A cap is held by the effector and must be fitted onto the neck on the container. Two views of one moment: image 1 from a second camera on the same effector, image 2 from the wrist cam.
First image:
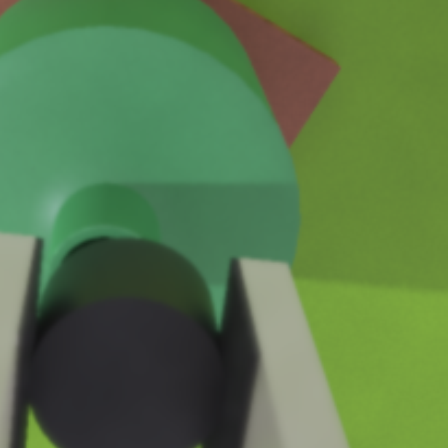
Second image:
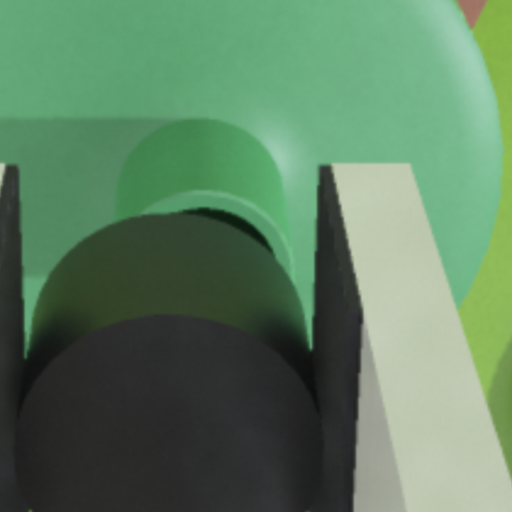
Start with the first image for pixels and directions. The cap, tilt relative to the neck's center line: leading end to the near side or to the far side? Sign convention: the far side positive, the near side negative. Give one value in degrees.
0

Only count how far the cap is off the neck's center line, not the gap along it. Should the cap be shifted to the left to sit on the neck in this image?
Yes

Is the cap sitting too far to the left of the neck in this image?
No

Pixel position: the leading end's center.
[126, 319]

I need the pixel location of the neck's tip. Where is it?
[104, 282]

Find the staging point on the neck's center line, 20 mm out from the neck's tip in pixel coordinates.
[101, 360]

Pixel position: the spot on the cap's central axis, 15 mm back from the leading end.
[126, 384]

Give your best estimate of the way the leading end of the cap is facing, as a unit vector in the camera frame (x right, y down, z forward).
[0.00, -0.46, 0.89]

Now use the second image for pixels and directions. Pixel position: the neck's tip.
[202, 278]

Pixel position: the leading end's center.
[168, 339]

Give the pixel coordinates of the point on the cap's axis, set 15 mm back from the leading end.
[168, 448]

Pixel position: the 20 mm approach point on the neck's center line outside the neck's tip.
[207, 409]

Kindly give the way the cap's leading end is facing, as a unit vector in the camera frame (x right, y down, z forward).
[0.00, -0.46, 0.89]

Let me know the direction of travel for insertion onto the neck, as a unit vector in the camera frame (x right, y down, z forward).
[0.00, -0.46, 0.89]

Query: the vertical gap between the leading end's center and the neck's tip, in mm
9.9 mm

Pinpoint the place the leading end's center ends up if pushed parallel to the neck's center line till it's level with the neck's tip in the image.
[168, 279]

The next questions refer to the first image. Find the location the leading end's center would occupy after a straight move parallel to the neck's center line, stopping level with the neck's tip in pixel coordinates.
[126, 283]

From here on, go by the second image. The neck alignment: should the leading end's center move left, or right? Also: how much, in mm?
Right, 2.4 mm

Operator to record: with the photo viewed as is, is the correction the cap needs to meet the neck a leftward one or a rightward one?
Rightward

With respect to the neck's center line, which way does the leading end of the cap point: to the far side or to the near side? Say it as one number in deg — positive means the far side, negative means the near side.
0
